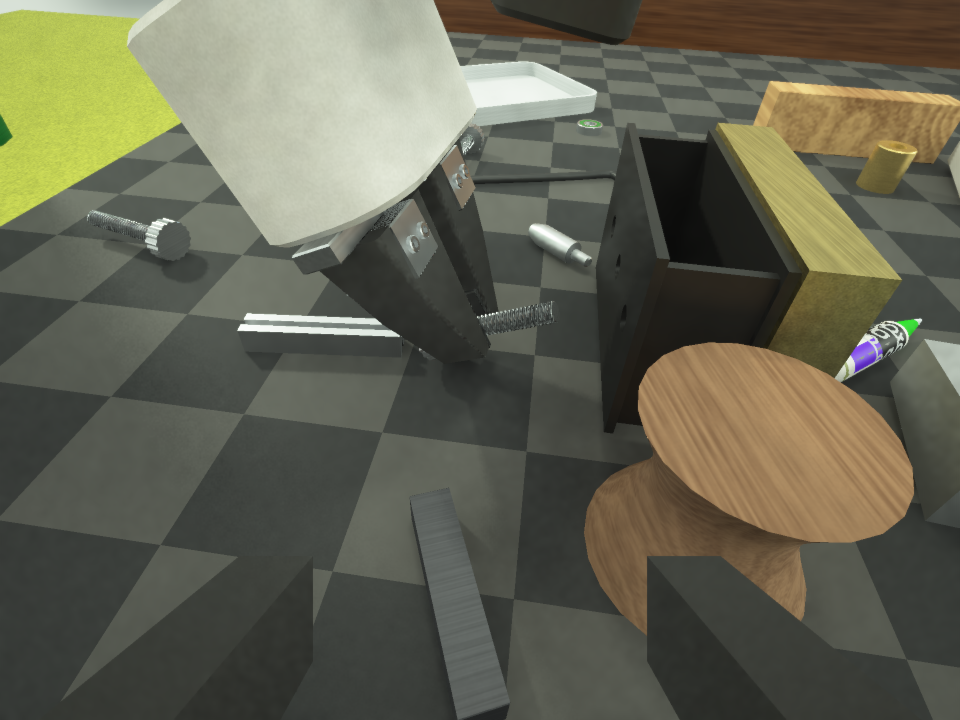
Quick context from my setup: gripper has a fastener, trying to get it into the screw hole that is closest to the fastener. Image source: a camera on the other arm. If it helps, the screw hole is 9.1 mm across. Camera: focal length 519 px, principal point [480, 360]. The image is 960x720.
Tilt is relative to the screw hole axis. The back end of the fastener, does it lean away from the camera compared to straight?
Yes
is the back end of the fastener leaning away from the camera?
yes
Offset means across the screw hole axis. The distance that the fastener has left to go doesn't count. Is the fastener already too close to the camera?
No
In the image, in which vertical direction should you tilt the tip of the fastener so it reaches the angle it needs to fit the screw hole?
Down
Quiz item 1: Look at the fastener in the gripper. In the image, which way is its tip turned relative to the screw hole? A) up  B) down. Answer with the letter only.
A
